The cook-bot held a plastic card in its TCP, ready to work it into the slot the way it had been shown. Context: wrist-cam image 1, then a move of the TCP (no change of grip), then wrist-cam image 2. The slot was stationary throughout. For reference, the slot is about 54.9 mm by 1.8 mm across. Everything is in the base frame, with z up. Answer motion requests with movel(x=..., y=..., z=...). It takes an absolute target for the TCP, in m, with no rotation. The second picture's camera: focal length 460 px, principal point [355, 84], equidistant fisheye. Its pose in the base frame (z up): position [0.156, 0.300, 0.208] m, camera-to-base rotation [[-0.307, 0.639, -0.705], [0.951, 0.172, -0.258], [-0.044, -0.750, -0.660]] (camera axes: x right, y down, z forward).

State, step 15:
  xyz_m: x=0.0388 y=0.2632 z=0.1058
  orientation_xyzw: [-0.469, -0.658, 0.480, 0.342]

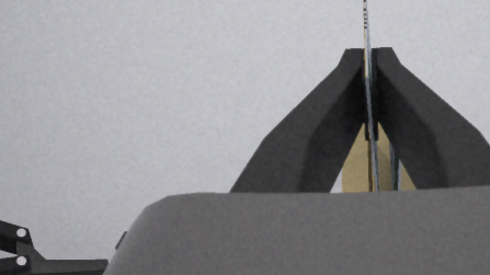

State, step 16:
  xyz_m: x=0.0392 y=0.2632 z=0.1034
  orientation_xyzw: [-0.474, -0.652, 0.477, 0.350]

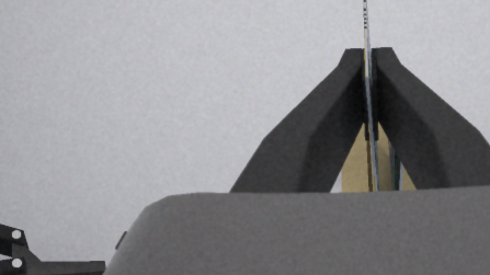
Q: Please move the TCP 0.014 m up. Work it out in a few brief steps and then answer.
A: Now at x=0.0392 y=0.2632 z=0.1034
Move by x=0.0000 y=0.0000 z=0.0140
x: 0.0392 + 0.0000 = 0.0392
y: 0.2632 + 0.0000 = 0.2632
z: 0.1034 + 0.0140 = 0.1174
Answer: movel(x=0.0392, y=0.2632, z=0.1174)

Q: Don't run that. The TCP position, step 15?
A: x=0.0388 y=0.2632 z=0.1058
